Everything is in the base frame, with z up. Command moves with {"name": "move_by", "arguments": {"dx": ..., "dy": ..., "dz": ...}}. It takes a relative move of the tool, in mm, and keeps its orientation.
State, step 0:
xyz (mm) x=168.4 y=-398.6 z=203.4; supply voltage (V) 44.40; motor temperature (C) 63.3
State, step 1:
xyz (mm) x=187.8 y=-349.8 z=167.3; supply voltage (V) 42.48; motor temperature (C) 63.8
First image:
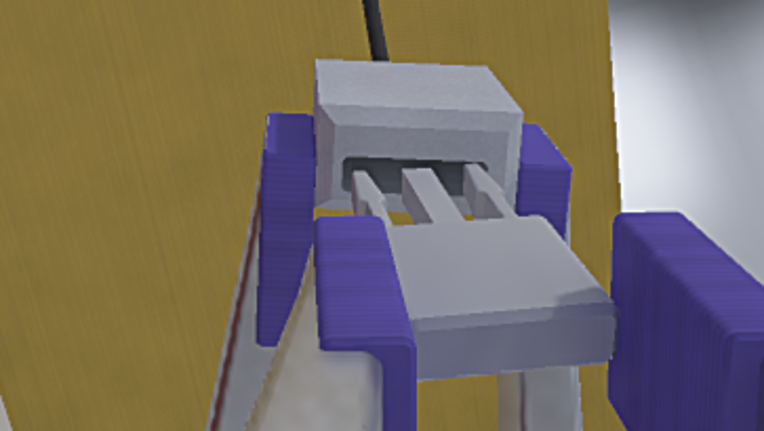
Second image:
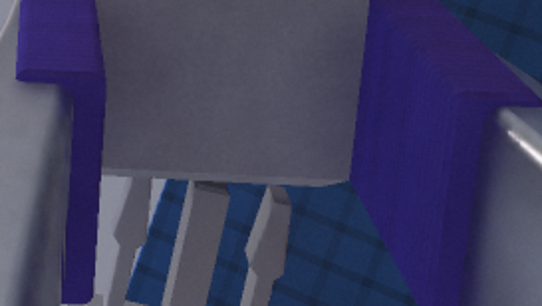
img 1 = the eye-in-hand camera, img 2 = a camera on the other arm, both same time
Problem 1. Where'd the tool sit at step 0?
x=168.4 y=-398.6 z=203.4
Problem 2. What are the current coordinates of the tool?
x=187.8 y=-349.8 z=167.3
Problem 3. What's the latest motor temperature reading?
63.8 C
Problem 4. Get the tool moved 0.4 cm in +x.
{"name": "move_by", "arguments": {"dx": 4.0, "dy": 0.0, "dz": 0.0}}
